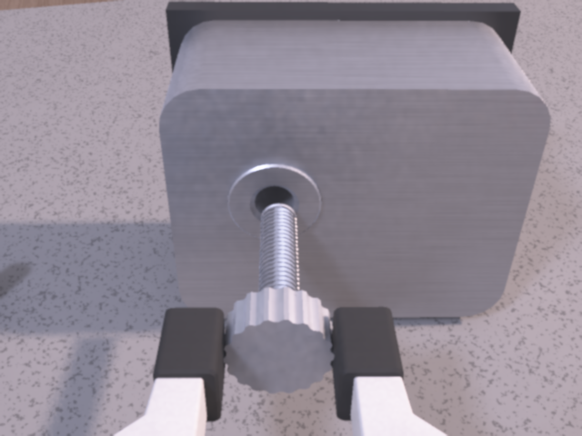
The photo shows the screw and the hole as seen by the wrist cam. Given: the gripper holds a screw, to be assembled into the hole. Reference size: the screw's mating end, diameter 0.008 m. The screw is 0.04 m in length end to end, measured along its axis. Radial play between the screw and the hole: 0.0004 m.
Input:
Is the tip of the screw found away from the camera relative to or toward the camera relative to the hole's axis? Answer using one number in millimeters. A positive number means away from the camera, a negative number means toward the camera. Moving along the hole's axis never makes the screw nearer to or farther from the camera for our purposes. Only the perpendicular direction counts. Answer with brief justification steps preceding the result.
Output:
Tip at (278, 217), hole at (274, 205)
Gap along the axis ≈ 1.4 mm
Pushed straight in, it lands at (278, 213)
Its miss has a component of 8.4 px away from the camera
Scale that way ≈ 3.63 px/mm
Offset = 8.4 / 3.63 = 2.3 mm
So: 2.3
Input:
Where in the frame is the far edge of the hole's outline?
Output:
(274, 220)
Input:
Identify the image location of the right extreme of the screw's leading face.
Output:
(295, 217)
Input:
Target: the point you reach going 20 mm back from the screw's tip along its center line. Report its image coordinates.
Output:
(278, 278)
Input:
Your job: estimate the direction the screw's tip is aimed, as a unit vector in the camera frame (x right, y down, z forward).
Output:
[-0.02, -0.60, 0.80]
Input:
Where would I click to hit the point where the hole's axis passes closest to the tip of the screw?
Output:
(274, 208)
